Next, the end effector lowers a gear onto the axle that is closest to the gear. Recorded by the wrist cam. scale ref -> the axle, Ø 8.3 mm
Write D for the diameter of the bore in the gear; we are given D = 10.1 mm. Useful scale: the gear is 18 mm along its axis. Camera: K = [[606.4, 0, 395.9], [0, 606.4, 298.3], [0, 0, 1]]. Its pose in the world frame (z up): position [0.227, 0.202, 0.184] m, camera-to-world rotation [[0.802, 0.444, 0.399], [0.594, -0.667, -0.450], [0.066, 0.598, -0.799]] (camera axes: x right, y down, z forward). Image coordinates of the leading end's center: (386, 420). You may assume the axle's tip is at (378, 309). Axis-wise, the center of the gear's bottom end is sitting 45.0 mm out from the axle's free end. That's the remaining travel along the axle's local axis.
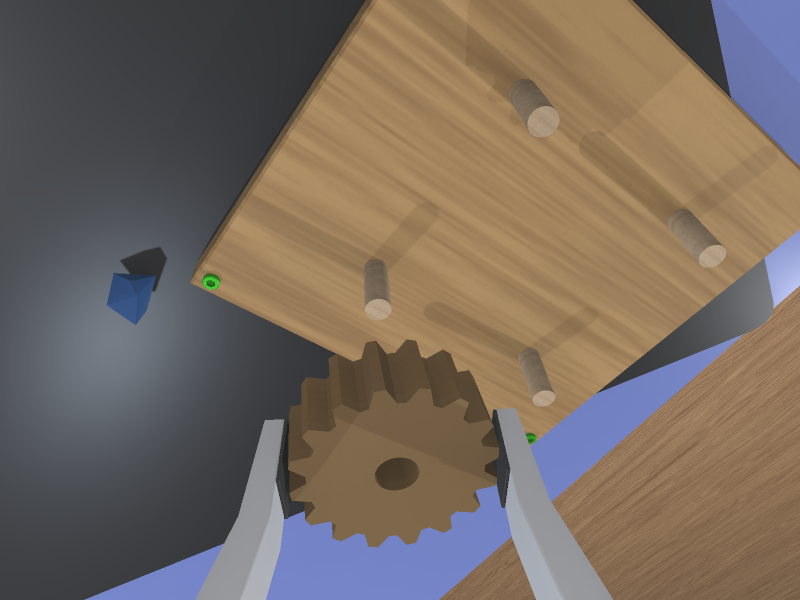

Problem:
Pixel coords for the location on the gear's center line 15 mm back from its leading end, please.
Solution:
(395, 463)
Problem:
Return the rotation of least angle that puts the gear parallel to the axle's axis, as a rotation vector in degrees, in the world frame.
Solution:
[8, 1, 0]
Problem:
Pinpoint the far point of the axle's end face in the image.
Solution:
(379, 319)
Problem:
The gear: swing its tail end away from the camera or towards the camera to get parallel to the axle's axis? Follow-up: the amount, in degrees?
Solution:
away, 7 degrees
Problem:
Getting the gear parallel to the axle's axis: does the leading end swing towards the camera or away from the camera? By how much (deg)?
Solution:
towards, 7 degrees
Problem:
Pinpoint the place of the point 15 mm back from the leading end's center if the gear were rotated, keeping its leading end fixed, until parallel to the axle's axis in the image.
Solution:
(390, 469)
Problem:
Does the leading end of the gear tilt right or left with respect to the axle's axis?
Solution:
left
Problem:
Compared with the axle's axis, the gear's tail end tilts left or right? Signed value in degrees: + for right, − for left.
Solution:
4
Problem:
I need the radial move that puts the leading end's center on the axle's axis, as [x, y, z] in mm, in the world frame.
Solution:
[-0.4, 0.1, 0.0]
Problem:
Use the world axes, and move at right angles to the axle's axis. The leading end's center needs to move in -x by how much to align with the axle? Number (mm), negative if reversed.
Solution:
0
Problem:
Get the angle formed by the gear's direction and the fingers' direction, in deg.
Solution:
9 degrees
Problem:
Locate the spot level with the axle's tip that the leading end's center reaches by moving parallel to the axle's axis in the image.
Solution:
(379, 310)
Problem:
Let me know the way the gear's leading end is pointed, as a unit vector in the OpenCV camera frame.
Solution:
[-0.14, -0.49, 0.86]
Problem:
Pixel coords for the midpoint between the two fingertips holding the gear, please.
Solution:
(391, 433)
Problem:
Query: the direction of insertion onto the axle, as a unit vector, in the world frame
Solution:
[0.00, 0.00, -1.00]
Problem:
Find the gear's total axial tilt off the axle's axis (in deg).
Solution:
8 degrees
